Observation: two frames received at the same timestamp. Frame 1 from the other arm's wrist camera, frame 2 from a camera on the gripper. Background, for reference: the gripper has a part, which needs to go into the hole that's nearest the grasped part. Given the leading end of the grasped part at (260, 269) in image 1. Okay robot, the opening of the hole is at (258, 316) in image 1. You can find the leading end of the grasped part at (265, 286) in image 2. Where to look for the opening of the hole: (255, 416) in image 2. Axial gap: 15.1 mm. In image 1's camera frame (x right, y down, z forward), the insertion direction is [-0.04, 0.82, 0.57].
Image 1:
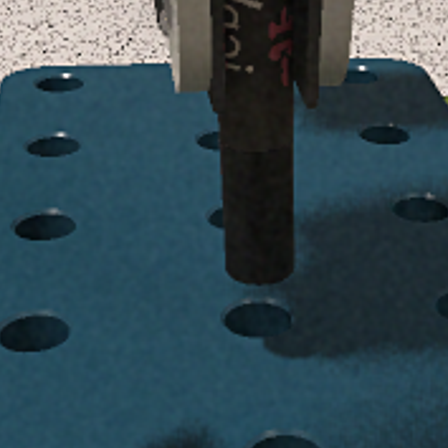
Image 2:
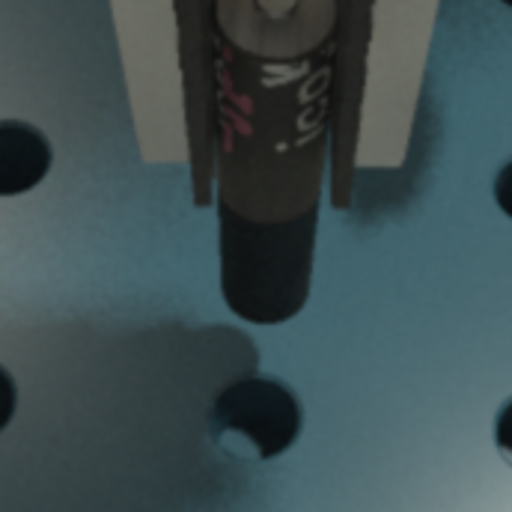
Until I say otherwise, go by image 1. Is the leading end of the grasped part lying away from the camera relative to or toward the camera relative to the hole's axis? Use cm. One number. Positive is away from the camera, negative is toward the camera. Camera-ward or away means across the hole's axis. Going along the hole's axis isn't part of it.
-1.0
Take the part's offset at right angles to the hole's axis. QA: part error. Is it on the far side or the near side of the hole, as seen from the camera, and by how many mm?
Near side, 10 mm
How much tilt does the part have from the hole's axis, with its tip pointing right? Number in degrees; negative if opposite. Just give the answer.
+1.1
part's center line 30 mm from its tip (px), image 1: (254, 79)
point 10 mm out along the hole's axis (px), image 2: (254, 382)
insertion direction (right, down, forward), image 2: [-0.02, 0.32, 0.95]
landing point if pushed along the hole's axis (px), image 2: (265, 345)
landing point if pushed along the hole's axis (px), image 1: (260, 351)
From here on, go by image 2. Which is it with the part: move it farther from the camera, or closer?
Move it closer to the camera, 10 mm.
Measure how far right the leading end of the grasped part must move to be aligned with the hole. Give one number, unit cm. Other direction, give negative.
-0.1
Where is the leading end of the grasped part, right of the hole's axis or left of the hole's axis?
right
